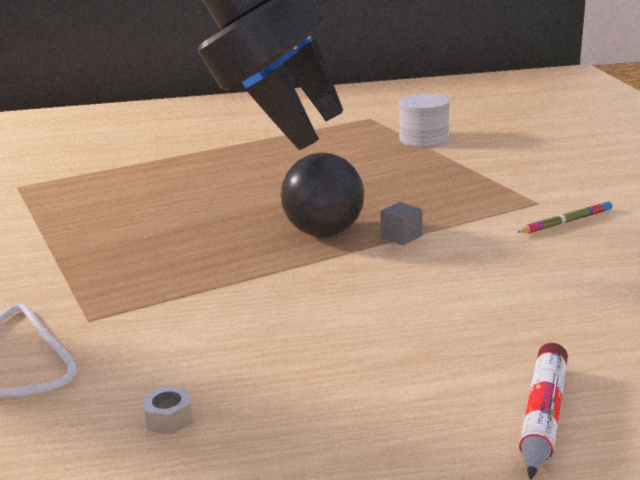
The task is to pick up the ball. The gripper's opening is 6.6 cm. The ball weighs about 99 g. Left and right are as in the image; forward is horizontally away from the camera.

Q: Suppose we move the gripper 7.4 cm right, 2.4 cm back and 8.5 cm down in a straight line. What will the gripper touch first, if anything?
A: The ball
